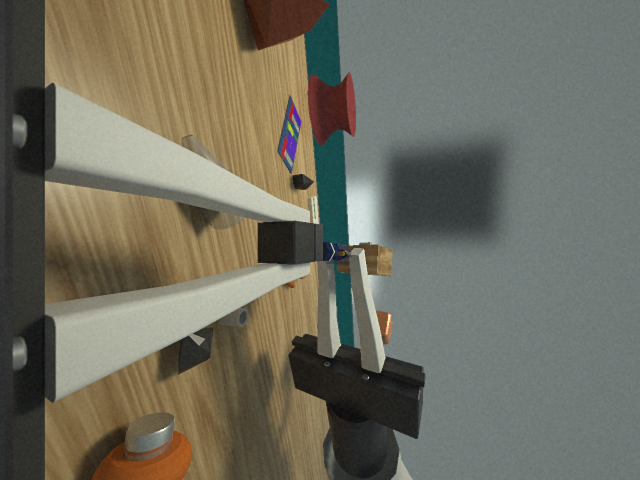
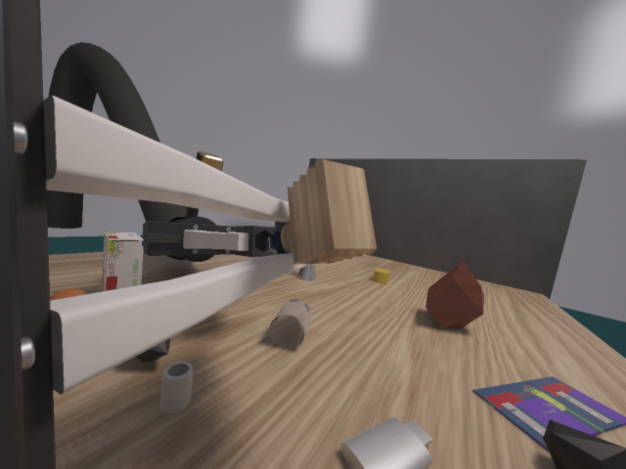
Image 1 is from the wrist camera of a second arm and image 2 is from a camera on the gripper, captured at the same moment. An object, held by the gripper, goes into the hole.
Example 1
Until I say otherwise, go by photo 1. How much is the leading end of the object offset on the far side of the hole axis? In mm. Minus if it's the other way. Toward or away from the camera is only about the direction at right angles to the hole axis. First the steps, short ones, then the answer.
Photo 1: tip at (320, 250), hole at (305, 242)
Photo 2: tip at (274, 244), hole at (264, 241)
Let g be the gap along the axis, d the offset away from photo 1's camera, and s the offset downward in photo 1
s ≈ 5.3 mm
In photo 1 it looks 9.6 mm out along the axis: 0.5 g - 0.86 d + 0.03 s = 9.6
In photo 2 it looks 1.7 mm across the axis (down is positive): 1.0 d - 0.02 s = 1.7
Solving: g = 22.0 mm, d = 1.8 mm
So: 1.8
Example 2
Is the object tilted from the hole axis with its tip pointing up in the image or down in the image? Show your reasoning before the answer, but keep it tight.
Tip at (320, 250)
50 mm back along its center line: (360, 259)
If it were straight, that would be at (347, 249)
The difference has a component of 10.7 px down in the image
At about 1.22 px/mm, that's 10.7 / 1.22 = 8.8 mm
Its tail end leans asin(8.8 / 50) = 10° that way, so its tip points up in the image
So: Up
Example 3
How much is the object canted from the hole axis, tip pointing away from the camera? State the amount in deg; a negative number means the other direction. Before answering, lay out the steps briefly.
Tip at (320, 250)
50 mm back along its center line: (360, 259)
If it were straight, that would be at (347, 249)
The difference has a component of 13.1 px toward the camera
At about 1.16 px/mm, that's 13.1 / 1.16 = 11.3 mm
Its tail end leans asin(11.3 / 50) = 13° that way, so its tip points away from the camera
So: 13
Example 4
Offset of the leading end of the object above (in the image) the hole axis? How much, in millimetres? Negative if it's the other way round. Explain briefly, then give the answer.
Tip at (320, 250), hole at (305, 242)
Gap along the axis ≈ 21.9 mm
Pushed straight in, it lands at (303, 252)
Its miss has a component of 9.3 px down in the image
Scale that way ≈ 1.75 px/mm
Offset = 9.3 / 1.75 = 5.3 mm
So: -5.3
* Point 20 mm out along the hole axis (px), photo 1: (321, 242)
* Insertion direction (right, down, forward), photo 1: [-0.46, 0.00, -0.89]
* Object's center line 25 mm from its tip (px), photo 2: (292, 235)
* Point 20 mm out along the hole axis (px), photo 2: (280, 242)
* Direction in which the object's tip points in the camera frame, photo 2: [-0.51, 0.23, 0.83]
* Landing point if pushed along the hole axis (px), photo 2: (257, 243)
